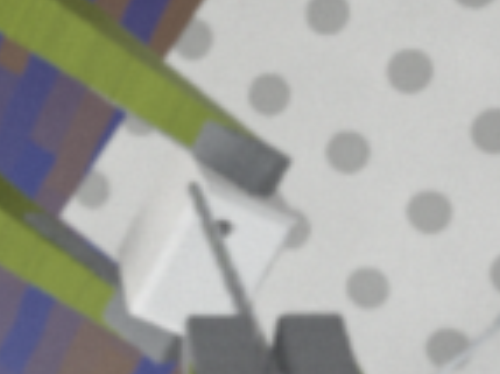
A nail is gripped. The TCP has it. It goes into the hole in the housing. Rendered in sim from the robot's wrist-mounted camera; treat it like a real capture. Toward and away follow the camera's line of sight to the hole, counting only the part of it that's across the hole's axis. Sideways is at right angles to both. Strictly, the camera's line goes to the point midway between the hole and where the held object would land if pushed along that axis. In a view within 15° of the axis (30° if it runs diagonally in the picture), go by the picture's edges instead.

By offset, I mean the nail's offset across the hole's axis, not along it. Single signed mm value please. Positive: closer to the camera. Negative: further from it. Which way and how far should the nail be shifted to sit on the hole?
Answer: -9.2
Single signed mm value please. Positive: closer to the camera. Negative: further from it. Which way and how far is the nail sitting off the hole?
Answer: 9.2
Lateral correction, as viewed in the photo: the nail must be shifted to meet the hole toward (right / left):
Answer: Right
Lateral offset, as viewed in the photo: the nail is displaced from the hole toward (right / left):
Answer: Left
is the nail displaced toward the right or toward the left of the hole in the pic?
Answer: toward the left
